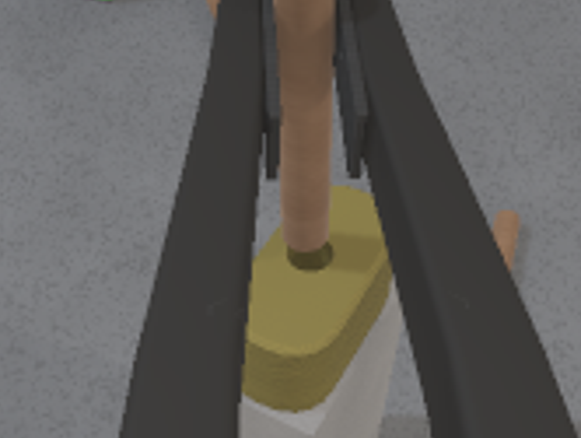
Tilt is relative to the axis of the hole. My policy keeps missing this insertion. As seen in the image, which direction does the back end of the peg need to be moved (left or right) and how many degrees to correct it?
Right, 1.7 degrees
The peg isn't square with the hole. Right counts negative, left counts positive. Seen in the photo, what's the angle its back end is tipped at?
1.7°
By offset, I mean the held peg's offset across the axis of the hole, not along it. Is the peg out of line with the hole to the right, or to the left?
left
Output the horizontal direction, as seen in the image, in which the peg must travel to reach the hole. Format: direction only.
right
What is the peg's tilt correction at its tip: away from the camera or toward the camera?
The tip needs 6.0° toward the camera.
